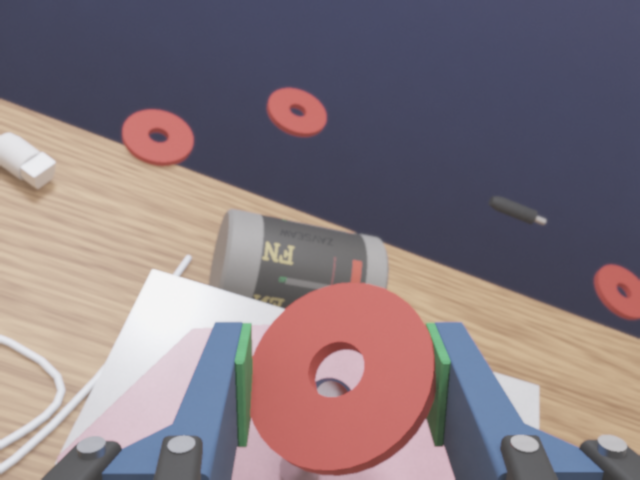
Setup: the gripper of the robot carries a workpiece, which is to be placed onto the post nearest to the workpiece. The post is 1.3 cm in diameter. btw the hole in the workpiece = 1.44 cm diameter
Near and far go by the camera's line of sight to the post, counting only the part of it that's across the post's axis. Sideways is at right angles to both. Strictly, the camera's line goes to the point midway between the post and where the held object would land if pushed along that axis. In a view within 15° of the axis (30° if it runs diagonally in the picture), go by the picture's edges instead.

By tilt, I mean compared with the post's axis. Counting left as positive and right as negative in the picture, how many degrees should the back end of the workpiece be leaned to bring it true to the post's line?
-28°

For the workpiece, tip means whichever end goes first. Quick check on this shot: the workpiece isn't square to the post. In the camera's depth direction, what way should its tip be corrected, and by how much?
Toward the camera, 16°

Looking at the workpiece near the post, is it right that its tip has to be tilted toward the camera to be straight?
Yes
